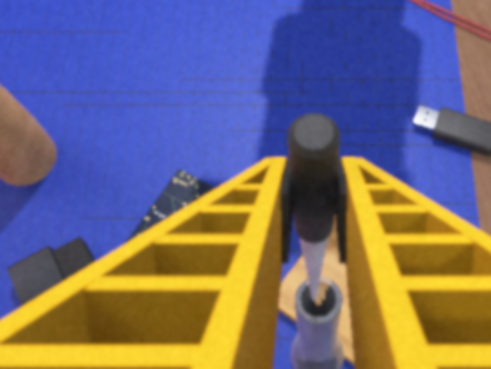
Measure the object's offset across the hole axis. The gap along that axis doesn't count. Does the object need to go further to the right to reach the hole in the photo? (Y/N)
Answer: Y
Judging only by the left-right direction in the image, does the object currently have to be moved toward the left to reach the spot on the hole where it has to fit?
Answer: No
